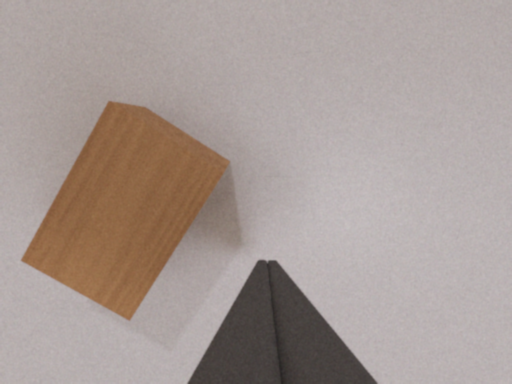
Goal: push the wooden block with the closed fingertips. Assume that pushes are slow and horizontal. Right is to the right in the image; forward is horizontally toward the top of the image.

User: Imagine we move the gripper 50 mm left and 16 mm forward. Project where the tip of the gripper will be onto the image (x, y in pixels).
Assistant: [143, 240]

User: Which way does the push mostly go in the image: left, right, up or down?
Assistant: left

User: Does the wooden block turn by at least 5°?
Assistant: Yes

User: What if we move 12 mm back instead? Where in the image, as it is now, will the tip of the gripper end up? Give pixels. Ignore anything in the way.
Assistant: [266, 303]
